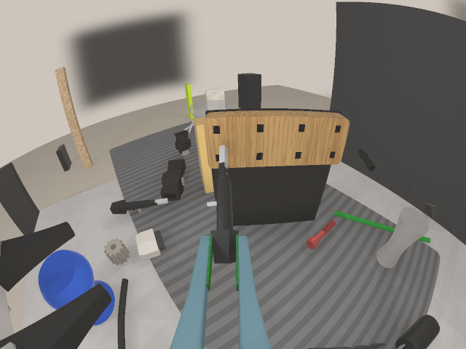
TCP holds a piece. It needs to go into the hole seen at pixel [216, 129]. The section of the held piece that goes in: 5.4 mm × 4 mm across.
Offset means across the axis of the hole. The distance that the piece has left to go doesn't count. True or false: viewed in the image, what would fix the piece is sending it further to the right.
False
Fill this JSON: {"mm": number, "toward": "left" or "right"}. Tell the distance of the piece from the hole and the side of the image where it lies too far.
{"mm": 6.1, "toward": "right"}
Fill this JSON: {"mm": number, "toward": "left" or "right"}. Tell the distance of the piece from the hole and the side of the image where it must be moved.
{"mm": 6.1, "toward": "left"}
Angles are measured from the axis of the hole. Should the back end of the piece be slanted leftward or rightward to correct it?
It should be slanted leftward.
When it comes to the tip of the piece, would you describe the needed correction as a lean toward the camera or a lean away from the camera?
Away
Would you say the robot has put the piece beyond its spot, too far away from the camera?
Yes
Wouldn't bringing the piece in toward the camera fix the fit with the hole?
Yes
